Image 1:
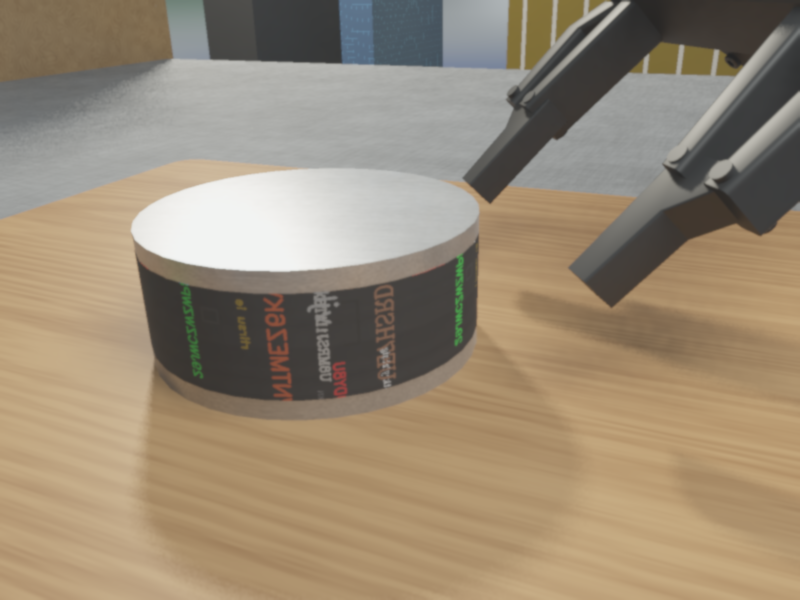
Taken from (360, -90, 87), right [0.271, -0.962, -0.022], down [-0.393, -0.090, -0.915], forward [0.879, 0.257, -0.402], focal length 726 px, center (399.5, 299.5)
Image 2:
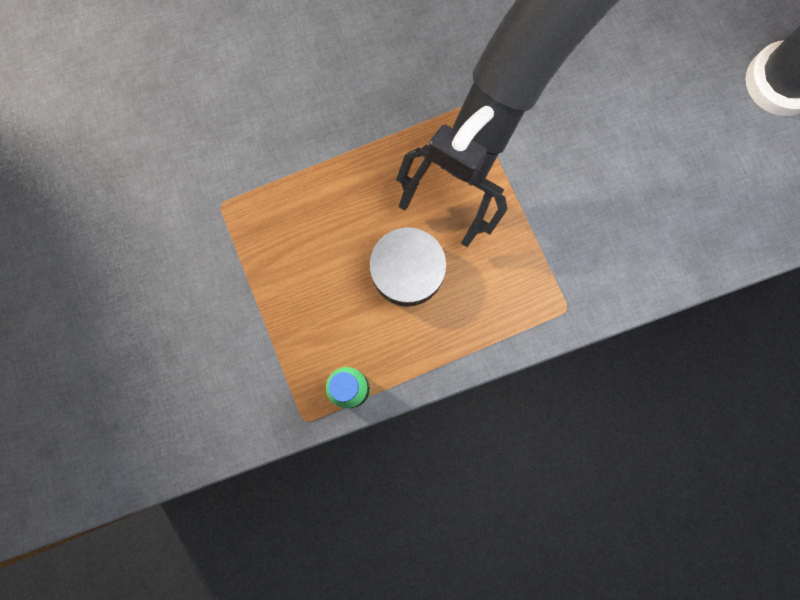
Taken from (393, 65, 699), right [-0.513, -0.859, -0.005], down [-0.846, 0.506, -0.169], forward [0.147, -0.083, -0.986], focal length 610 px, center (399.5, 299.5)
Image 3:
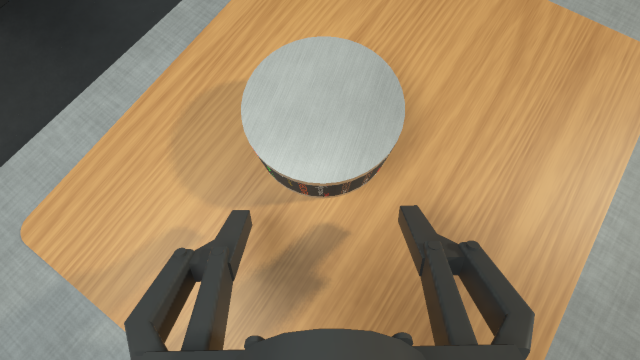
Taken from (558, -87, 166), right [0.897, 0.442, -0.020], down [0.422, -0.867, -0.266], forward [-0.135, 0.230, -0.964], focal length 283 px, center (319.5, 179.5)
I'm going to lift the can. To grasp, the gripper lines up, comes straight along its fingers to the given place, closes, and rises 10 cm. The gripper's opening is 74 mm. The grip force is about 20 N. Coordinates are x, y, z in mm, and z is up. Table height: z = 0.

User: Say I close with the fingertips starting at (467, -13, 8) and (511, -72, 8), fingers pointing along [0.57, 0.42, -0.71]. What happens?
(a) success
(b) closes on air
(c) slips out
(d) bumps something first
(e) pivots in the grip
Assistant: c
